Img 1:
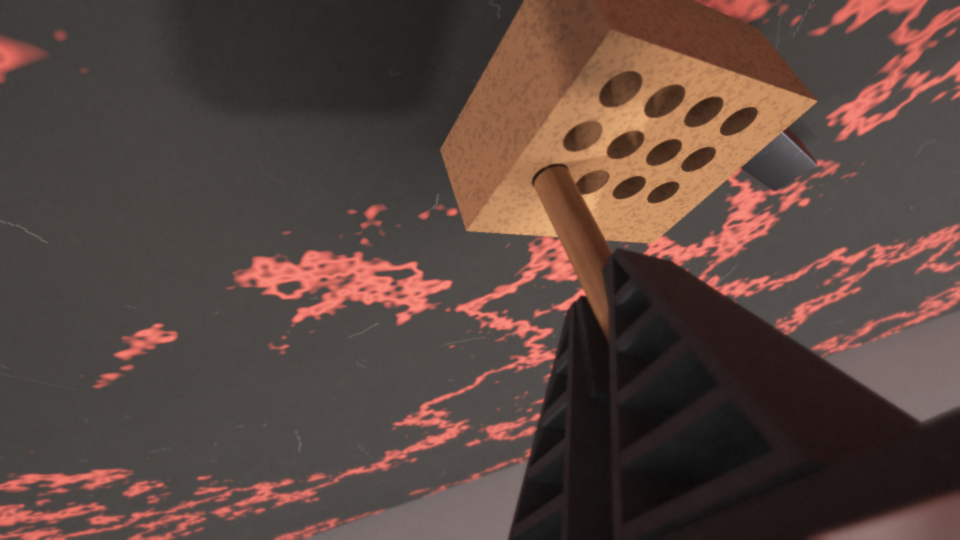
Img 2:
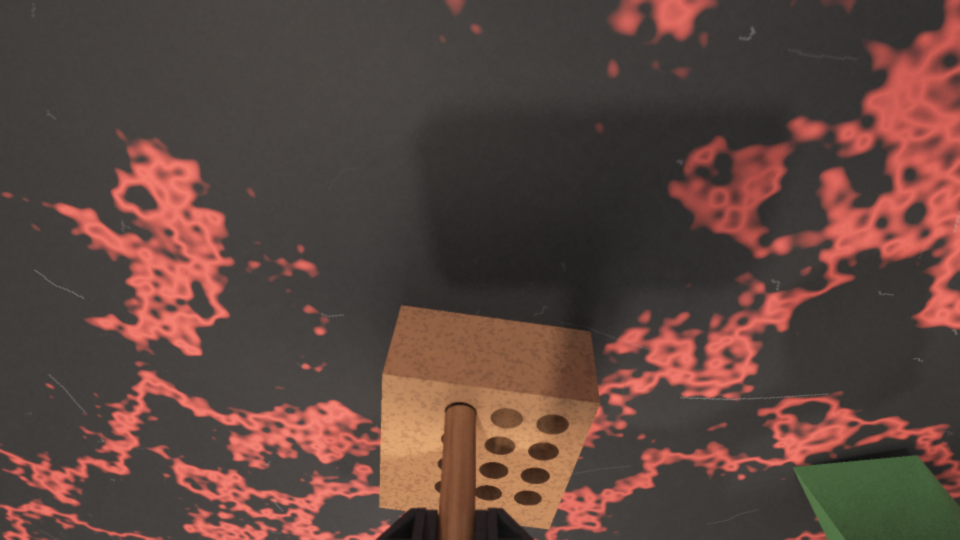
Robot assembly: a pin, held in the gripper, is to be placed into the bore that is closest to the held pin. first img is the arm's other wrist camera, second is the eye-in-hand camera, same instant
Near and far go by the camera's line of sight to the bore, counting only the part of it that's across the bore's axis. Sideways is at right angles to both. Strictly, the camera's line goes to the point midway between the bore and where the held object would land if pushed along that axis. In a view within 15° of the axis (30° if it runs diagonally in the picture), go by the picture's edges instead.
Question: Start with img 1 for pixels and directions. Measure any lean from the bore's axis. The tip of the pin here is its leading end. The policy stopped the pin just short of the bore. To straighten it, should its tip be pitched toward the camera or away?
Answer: Its tip should be pitched toward the camera.
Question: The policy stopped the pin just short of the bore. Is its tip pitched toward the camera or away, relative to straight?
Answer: Its tip is pitched away from the camera.
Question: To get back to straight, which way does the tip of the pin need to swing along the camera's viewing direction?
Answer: Toward the camera
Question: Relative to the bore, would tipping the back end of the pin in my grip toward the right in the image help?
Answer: No
